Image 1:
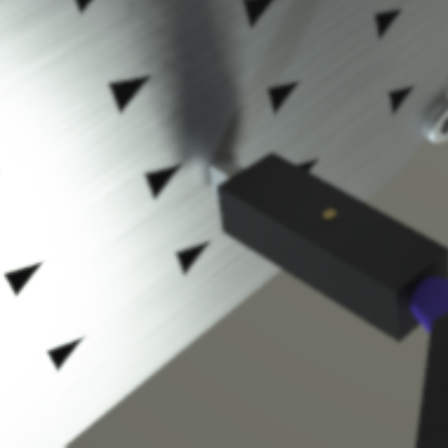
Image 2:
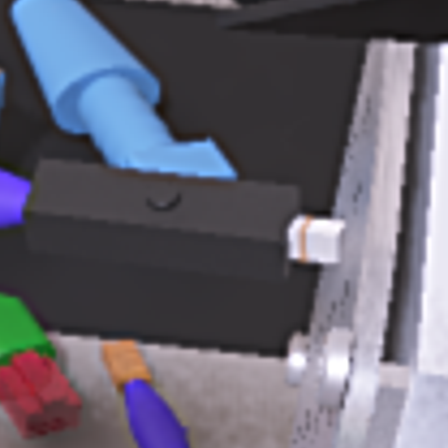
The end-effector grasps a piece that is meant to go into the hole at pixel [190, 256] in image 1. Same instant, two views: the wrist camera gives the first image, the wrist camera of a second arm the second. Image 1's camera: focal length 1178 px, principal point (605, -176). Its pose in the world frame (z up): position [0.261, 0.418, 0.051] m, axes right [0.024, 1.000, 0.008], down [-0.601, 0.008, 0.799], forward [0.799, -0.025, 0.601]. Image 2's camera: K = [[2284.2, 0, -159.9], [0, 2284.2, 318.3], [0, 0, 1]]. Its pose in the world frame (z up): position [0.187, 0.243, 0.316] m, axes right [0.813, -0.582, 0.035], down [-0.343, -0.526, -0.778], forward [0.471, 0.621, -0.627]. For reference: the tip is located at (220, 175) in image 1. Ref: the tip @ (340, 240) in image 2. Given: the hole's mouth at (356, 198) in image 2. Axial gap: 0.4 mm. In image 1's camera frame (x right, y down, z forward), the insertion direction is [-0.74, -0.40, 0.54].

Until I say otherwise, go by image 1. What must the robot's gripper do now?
Tilt the piece's rear end 9° to the left and 7° away from the viewer, pivoting on its tip. Turn it 13° anticlockwise, as seen from its rear end. Move the piece 8.7 mm to the left and 8.3 mm away from the viewer. Then guide it straight in.
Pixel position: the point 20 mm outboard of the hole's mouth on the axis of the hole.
(286, 359)
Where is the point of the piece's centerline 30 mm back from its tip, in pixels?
(396, 278)
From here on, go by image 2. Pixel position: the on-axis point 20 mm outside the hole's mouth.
(161, 166)
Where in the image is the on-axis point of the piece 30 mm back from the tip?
(70, 208)
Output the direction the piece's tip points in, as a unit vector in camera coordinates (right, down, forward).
[0.93, 0.13, -0.35]
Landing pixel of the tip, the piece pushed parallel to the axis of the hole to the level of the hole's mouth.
(343, 241)
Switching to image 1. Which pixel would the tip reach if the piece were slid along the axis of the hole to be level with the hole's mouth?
(218, 173)
